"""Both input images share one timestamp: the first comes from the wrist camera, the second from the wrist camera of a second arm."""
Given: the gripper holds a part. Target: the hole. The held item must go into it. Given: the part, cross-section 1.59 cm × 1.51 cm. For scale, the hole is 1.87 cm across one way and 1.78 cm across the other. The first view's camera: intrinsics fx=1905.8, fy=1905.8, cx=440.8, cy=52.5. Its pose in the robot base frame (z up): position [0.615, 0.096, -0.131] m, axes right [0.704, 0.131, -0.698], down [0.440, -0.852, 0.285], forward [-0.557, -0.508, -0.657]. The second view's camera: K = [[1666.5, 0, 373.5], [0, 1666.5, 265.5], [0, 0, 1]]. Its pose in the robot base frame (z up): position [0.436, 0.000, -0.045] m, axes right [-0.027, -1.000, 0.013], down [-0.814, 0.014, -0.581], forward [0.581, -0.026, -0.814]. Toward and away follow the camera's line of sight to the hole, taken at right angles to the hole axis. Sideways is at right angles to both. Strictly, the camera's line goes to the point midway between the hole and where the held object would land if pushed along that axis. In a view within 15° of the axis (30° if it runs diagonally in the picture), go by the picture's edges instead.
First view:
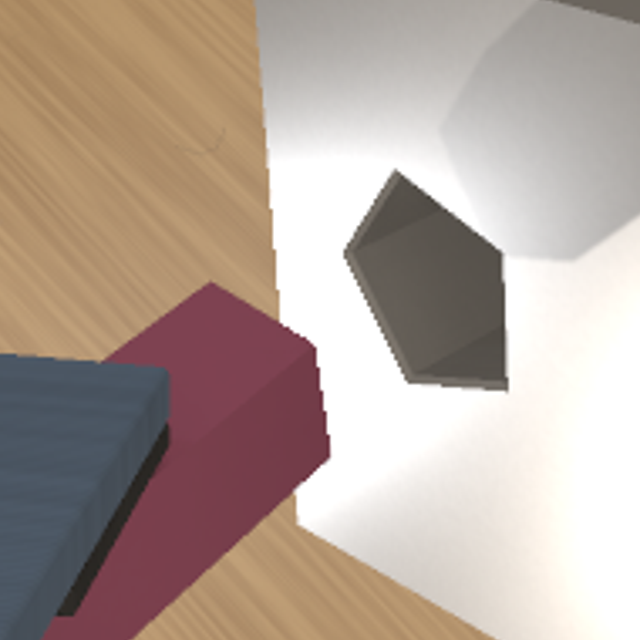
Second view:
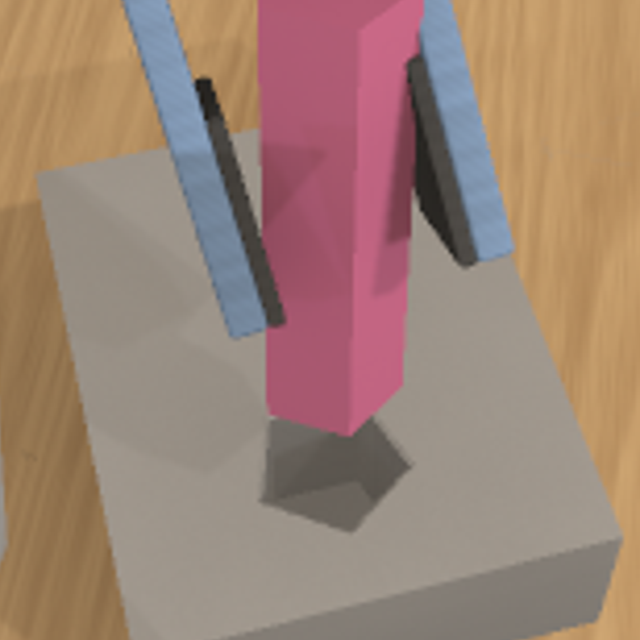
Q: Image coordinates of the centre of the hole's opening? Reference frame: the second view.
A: [329, 460]

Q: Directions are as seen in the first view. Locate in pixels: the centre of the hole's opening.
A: [428, 290]

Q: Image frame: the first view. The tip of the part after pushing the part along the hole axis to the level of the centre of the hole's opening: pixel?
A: [426, 289]

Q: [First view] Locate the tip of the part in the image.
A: [252, 379]

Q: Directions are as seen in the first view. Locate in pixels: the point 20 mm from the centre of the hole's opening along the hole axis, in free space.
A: [240, 388]

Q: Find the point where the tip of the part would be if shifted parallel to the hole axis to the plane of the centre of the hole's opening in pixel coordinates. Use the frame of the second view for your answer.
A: [330, 462]

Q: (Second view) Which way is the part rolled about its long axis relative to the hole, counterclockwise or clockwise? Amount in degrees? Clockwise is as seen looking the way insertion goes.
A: 1.3° counterclockwise

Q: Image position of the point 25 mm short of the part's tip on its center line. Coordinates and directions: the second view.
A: [331, 220]

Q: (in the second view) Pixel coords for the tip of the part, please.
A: [329, 383]

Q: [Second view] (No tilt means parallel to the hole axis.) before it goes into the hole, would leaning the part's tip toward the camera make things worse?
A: yes

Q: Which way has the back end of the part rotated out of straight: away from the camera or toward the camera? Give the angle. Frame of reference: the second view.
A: Away from the camera, 11.3°

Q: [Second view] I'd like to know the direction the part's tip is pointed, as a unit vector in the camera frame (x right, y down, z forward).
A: [-0.03, 0.73, 0.68]

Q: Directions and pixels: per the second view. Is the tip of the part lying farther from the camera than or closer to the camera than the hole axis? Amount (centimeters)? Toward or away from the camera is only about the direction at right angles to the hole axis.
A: 0.03 cm closer
